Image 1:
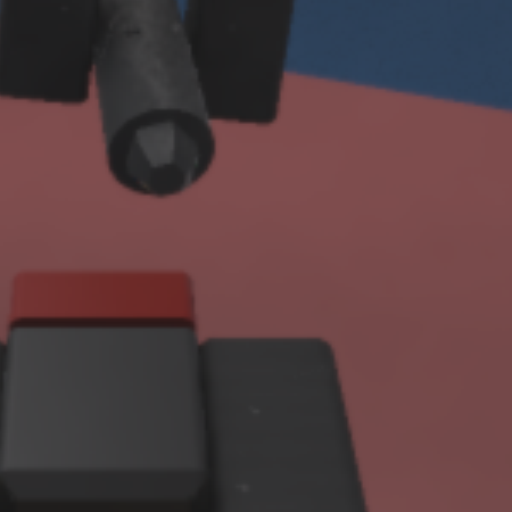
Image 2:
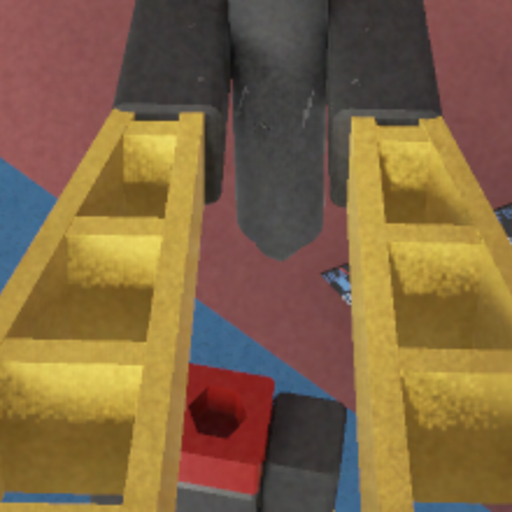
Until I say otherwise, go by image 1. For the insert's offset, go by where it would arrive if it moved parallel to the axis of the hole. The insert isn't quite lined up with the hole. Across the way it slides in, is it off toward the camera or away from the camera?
away
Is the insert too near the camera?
No
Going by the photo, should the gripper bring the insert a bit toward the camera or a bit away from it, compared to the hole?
A bit toward the camera, 1.8 mm.
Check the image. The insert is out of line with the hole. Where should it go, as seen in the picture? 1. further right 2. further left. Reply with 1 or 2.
2
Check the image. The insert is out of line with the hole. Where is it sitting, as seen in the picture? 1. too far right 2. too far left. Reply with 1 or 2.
1
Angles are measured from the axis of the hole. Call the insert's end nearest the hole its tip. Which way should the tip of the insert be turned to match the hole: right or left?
Left
